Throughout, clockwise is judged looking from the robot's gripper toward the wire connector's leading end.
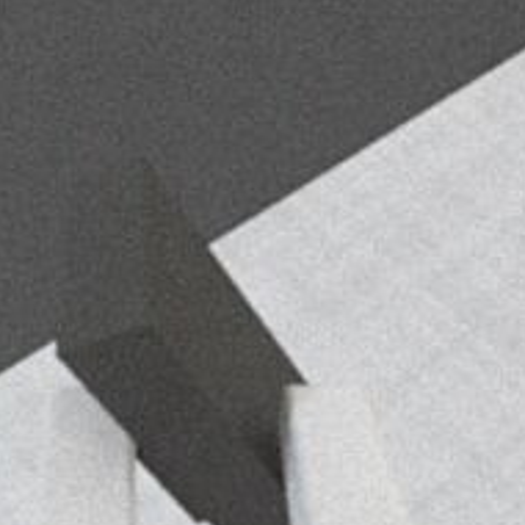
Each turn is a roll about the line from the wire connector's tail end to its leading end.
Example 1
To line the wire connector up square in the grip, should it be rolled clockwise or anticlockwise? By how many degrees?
clockwise, 29°
